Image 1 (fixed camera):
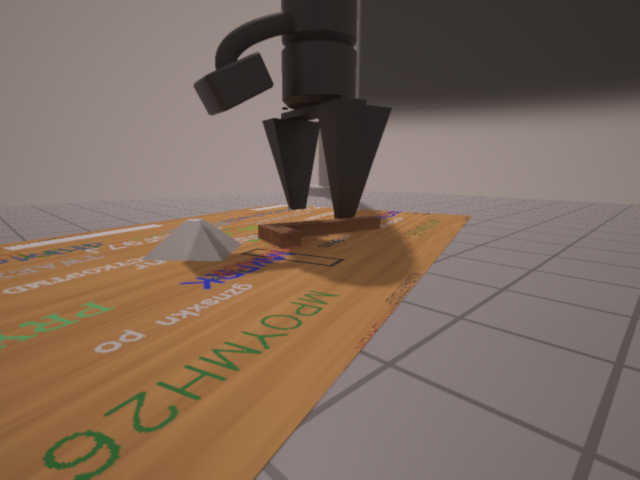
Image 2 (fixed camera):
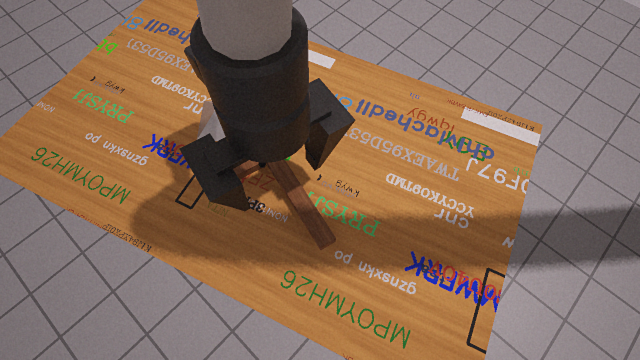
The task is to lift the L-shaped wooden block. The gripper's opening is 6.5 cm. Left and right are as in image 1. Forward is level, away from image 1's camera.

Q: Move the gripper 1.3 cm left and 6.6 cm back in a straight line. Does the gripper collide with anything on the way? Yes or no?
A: No
